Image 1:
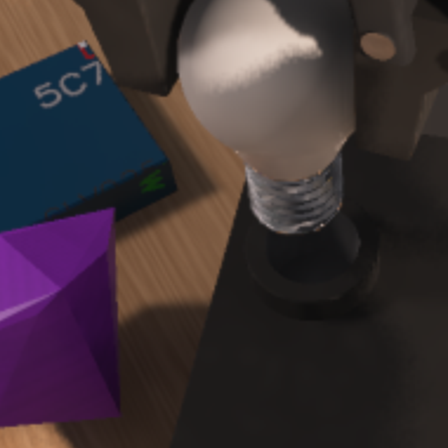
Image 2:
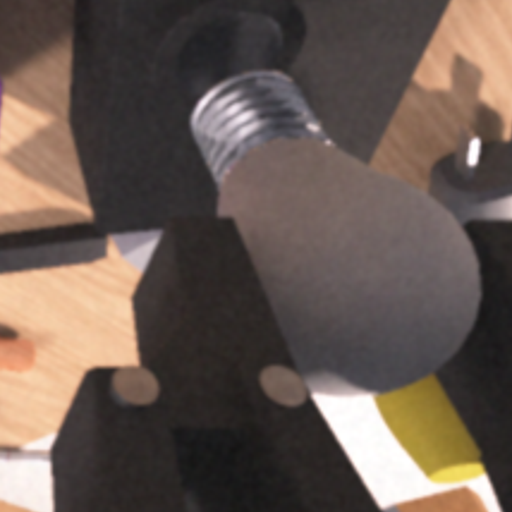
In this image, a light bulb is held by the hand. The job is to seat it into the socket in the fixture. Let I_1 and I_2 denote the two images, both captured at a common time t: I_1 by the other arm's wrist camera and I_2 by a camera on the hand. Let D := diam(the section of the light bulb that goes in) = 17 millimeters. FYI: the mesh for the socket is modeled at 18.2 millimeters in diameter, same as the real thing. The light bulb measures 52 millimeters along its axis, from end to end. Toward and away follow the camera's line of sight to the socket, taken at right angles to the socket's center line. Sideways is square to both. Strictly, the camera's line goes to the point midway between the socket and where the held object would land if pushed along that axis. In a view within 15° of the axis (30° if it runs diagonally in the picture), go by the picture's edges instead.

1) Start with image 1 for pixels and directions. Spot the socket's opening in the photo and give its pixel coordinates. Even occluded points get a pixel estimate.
(312, 243)
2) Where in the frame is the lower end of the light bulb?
(297, 198)
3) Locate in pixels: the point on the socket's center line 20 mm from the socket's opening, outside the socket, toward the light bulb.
(305, 181)
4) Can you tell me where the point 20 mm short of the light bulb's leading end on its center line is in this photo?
(288, 128)
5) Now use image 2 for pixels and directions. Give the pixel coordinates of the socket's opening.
(227, 56)
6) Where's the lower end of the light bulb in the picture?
(242, 108)
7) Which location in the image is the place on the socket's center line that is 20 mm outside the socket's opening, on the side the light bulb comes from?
(266, 130)
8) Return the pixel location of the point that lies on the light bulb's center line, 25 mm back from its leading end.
(299, 219)
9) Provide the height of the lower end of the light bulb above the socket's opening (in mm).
14.3
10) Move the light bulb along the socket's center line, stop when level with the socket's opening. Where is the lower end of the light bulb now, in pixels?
(216, 57)
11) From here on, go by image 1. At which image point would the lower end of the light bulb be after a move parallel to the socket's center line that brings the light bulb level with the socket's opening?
(302, 241)
